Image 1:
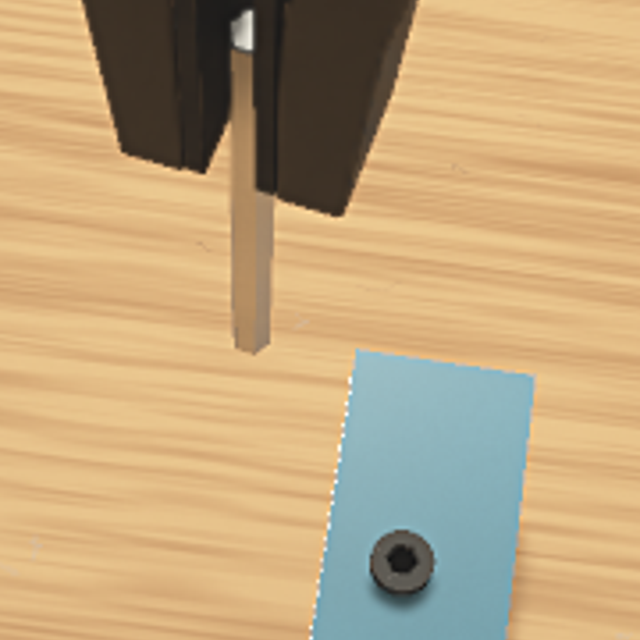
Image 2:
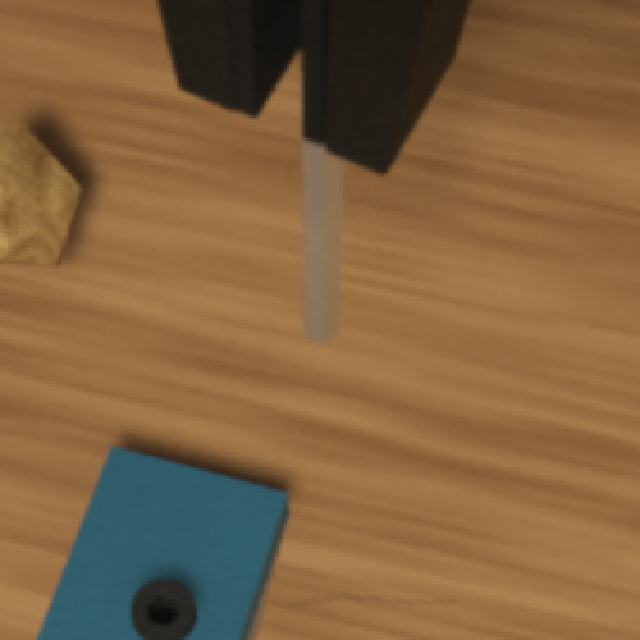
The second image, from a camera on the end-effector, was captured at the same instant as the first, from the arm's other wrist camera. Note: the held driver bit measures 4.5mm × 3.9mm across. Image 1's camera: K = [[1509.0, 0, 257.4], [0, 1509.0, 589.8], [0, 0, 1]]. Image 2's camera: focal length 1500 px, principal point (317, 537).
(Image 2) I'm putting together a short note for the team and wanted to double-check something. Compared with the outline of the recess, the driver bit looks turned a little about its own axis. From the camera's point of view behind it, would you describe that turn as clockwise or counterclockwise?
Clockwise

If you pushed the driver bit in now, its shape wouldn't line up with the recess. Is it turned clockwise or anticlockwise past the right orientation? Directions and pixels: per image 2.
It's turned clockwise past it.

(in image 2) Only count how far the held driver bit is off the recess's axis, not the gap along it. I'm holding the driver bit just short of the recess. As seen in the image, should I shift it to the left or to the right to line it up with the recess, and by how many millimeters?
To the left, 25.8 mm

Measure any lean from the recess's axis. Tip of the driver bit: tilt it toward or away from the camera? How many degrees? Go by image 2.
Away, 3°
